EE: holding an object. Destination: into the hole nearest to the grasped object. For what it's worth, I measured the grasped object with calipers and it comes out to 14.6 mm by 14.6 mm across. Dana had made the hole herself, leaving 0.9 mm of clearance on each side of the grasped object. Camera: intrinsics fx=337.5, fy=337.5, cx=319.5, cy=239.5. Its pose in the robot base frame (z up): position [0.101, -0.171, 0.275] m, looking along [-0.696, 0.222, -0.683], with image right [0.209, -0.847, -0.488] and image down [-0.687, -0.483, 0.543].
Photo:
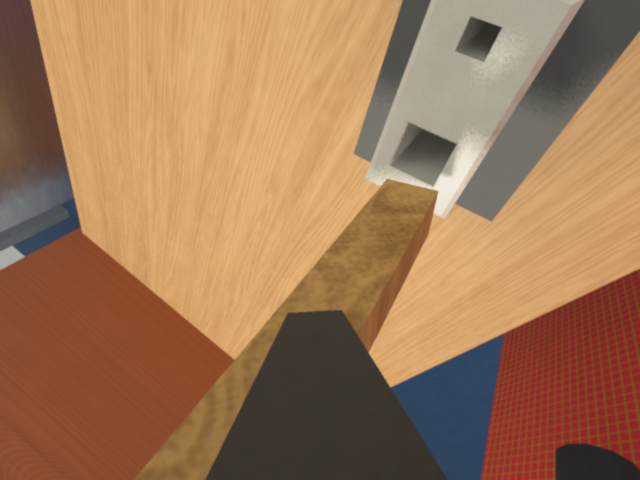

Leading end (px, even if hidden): [409, 205]
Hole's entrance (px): [420, 156]
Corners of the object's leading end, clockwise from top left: [390, 180], [435, 191], [426, 229], [385, 217]
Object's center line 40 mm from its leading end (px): [350, 295]
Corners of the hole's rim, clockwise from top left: [408, 123], [456, 144], [432, 187], [389, 166]
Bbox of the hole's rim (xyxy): [389, 123, 456, 187]
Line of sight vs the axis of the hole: 26°
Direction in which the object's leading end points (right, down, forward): [0.49, -0.54, 0.68]

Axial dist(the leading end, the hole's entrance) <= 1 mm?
No
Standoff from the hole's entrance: 22 mm
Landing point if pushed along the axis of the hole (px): [429, 174]
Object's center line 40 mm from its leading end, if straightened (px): [350, 295]

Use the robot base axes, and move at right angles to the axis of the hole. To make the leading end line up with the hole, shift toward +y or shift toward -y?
+y

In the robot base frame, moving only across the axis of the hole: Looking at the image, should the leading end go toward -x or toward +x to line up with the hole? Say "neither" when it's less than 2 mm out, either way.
+x

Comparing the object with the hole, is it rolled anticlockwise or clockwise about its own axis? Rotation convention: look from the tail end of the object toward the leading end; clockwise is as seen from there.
Anticlockwise

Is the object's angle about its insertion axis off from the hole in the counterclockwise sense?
Yes.

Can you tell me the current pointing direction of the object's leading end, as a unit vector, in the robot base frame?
[0.00, 0.00, -1.00]

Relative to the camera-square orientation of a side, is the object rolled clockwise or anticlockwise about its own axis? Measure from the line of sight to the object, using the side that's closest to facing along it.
Anticlockwise

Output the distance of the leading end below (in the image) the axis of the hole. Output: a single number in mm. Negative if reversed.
6

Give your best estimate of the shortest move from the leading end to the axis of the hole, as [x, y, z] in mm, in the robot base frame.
[4.6, 5.1, 0.0]
